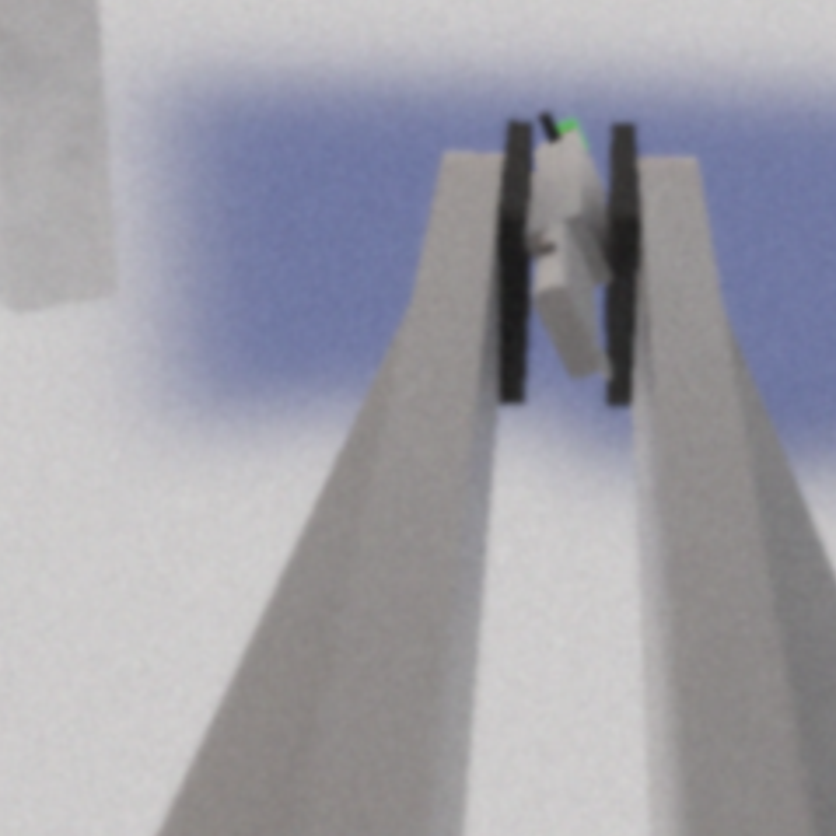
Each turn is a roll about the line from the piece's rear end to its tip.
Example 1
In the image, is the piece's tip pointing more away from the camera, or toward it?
away
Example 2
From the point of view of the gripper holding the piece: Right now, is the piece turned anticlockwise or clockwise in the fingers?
anticlockwise
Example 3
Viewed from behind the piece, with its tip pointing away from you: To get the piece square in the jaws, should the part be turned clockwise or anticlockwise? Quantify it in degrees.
25.7° clockwise
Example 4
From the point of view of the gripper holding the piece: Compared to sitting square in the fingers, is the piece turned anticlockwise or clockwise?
anticlockwise
